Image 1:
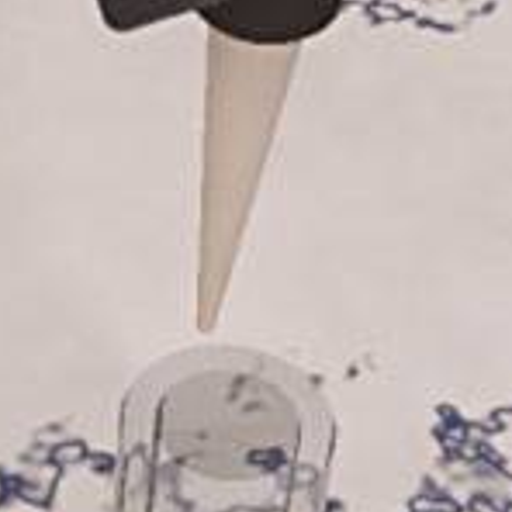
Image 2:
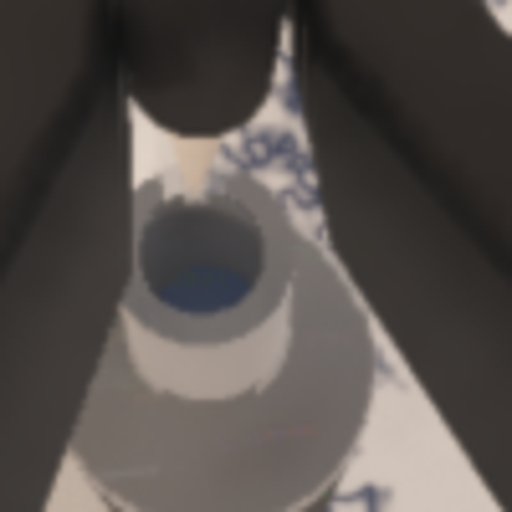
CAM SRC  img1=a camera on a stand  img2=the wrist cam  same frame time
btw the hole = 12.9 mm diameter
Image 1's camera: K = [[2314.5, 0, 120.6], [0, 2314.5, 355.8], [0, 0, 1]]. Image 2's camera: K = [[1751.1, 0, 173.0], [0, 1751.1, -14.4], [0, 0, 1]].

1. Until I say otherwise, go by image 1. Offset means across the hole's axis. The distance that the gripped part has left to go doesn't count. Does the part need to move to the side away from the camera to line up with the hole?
No
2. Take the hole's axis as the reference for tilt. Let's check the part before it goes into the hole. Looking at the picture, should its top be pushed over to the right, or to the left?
Left
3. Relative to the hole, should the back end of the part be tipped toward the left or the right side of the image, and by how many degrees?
Toward the left side, 2.1 degrees
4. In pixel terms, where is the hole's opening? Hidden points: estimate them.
(228, 424)
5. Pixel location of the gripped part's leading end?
(205, 327)
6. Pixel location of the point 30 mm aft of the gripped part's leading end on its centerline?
(250, 59)
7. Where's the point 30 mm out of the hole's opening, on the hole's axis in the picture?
(261, 172)
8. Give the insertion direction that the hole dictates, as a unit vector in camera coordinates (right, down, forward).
[-0.05, 0.68, 0.74]
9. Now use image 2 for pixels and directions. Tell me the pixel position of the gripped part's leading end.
(193, 183)
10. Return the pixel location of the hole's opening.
(201, 251)
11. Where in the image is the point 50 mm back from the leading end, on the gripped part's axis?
(202, 7)
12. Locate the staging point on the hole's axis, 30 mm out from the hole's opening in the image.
(194, 172)
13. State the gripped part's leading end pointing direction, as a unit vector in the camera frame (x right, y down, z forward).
[0.00, 0.36, 0.93]
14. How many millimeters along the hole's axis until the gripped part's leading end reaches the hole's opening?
7 mm
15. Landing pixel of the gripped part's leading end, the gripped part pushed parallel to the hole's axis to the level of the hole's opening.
(195, 202)
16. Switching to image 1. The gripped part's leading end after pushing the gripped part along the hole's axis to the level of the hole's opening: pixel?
(198, 384)
